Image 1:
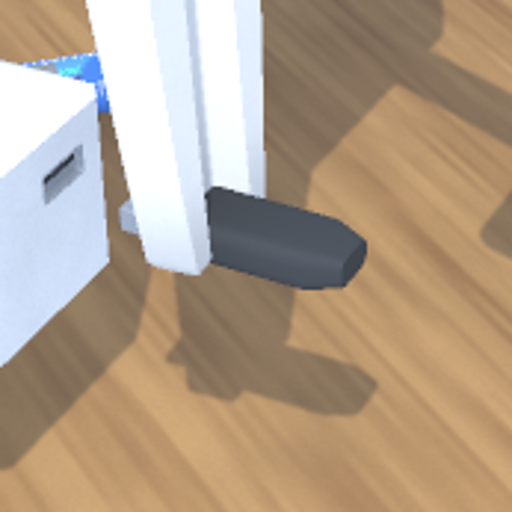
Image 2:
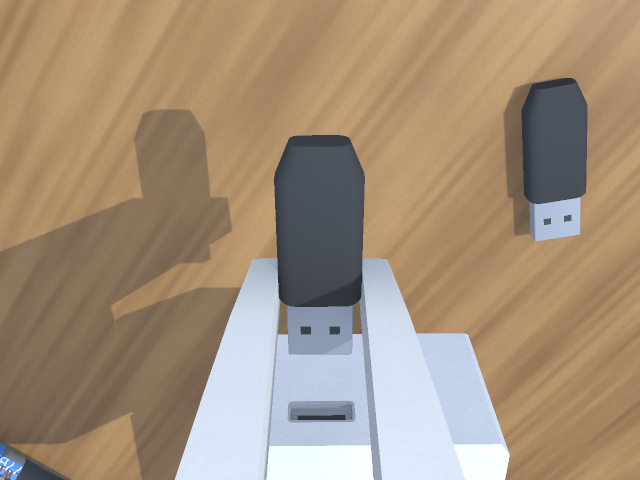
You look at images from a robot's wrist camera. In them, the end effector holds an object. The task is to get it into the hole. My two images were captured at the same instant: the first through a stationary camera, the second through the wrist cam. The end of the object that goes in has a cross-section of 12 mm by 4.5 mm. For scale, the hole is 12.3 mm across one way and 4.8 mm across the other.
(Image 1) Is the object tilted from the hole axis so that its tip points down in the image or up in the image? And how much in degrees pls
0°
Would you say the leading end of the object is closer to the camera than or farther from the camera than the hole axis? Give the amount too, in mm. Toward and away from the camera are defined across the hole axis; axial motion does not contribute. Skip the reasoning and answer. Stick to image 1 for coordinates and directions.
1 mm farther
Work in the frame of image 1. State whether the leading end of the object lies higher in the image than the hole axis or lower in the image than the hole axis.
lower
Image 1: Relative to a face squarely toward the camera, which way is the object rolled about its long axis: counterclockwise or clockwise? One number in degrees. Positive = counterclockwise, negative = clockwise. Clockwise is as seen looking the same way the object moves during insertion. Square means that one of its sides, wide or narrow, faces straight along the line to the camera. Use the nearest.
35
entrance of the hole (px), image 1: [63, 174]
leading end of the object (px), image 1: [137, 202]
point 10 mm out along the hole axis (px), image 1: [112, 188]
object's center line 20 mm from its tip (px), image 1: [239, 231]
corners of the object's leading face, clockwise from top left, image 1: [118, 207], [153, 175], [154, 197], [120, 230]
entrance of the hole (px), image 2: [321, 411]
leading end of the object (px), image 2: [320, 347]
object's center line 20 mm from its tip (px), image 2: [319, 257]
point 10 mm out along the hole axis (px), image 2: [321, 372]
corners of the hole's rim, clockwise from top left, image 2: [291, 403], [351, 402], [352, 419], [290, 420]
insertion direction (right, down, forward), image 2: [0.00, 0.88, 0.48]
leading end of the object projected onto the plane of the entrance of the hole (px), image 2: [320, 405]
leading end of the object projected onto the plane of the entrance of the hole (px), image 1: [64, 182]
